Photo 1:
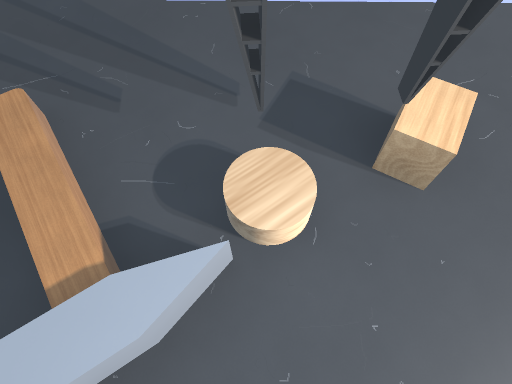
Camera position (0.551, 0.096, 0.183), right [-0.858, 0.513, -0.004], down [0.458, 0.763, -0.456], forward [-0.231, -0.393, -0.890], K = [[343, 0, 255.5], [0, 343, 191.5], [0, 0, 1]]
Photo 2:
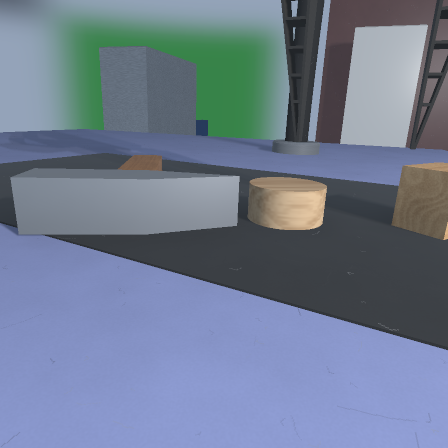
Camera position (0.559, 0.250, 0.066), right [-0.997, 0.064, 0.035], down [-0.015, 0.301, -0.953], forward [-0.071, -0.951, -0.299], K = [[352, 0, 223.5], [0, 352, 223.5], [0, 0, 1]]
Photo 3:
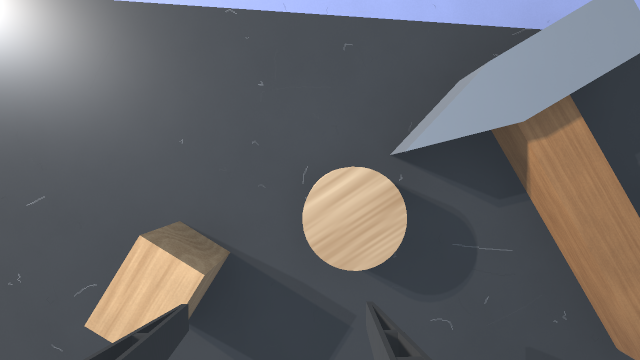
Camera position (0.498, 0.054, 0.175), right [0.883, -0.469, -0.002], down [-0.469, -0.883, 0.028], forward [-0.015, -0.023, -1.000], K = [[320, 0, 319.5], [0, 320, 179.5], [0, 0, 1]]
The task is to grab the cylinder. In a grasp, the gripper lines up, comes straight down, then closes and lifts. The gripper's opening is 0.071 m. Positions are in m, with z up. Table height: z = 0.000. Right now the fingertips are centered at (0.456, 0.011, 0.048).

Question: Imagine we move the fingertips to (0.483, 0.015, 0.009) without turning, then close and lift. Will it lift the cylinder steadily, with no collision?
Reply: No.
